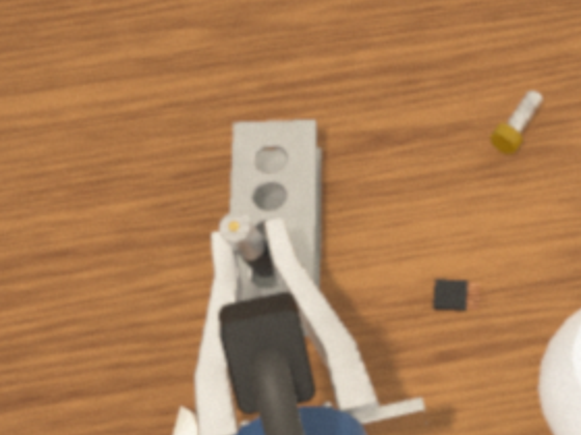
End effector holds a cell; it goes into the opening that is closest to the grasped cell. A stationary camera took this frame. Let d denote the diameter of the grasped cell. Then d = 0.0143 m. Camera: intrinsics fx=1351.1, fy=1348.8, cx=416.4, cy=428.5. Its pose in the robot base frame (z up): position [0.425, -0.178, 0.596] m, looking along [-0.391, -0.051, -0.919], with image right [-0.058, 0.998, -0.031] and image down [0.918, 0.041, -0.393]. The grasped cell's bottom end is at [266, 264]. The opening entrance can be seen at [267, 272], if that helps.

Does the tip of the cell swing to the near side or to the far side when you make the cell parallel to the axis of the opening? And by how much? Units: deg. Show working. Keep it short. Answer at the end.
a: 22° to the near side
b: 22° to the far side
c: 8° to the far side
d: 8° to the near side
Tip at [266, 264]
50 mm back along its center line: [234, 227]
If it were straight, that would be at [251, 207]
The difference has a component of 12.7 px to the near side
At about 1.9 px/mm, that's 12.7 / 1.9 = 6.7 mm
Its tail end leans asin(6.7 / 50) = 8° that way, so its tip points to the far side
Final answer: d
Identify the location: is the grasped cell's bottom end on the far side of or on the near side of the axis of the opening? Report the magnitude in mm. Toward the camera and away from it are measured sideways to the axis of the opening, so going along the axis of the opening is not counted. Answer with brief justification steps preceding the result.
Tip at [266, 264], opening at [267, 272]
Gap along the axis ≈ 10.2 mm
Pushed straight in, it lands at [269, 274]
Its miss has a component of 2.2 px to the near side
Scale that way ≈ 1.77 px/mm
Offset = 2.2 / 1.77 = 1.2 mm
Final answer: 1.2 mm to the near side
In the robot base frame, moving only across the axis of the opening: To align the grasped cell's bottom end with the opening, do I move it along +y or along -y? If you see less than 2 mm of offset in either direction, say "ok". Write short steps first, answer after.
Move right ≈ -0.7 mm, along [-0.32, 0.95, 0.00]
Move to the far side ≈ 1.2 mm, along [-0.95, -0.32, 0.00]
y: -0.7 × 0.95 + 1.2 × -0.32 = -1.0 mm
Final answer: ok
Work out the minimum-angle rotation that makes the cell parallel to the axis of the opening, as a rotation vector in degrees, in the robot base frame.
[-8, -11, 0]
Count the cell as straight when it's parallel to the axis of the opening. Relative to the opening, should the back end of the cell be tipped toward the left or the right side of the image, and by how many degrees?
Toward the right side, 11 degrees
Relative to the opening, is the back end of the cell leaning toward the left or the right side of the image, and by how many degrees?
Toward the left side, 11 degrees
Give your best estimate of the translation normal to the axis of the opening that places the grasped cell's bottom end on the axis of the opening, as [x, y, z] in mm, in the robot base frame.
[-1.0, -1.0, 0.0]
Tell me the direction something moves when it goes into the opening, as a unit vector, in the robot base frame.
[0.00, 0.00, -1.00]
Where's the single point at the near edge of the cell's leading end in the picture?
[270, 277]
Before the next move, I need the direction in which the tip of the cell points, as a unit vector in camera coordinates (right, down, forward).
[0.18, 0.21, 0.96]
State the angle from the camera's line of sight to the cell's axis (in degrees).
26
